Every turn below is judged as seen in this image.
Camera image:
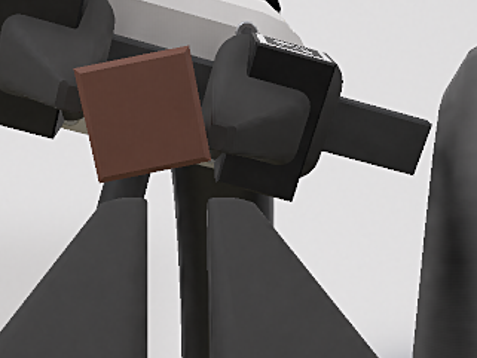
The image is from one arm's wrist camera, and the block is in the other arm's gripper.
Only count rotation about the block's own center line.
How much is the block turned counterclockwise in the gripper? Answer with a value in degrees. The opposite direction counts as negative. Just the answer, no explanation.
+26

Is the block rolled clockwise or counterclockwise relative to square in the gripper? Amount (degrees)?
Counterclockwise, 26 degrees
